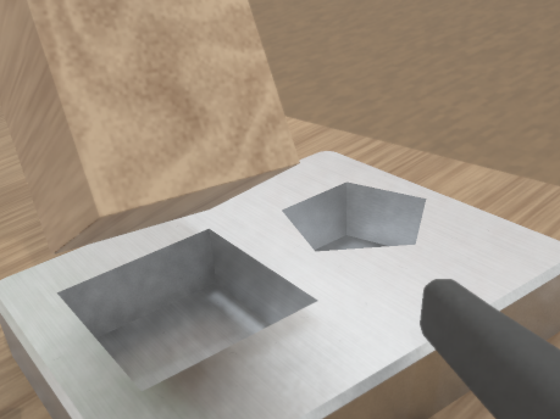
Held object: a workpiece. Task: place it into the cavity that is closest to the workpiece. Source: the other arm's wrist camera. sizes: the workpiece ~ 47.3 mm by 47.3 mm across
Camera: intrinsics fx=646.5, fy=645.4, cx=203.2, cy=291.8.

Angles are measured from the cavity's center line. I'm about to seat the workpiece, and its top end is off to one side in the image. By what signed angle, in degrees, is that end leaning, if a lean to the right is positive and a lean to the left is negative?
-9°
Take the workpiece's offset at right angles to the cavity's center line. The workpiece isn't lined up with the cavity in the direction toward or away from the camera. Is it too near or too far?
Too far
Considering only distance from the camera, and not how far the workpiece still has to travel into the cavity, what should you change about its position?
Move it closer to the camera
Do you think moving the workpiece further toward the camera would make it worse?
No
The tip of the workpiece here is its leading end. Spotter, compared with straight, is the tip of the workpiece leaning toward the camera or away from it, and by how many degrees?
Toward the camera, 33°
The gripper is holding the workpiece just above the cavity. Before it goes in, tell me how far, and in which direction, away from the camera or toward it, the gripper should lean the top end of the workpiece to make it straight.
33 degrees, toward the camera
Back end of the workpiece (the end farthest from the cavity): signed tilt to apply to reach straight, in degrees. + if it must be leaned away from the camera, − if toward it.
-33°
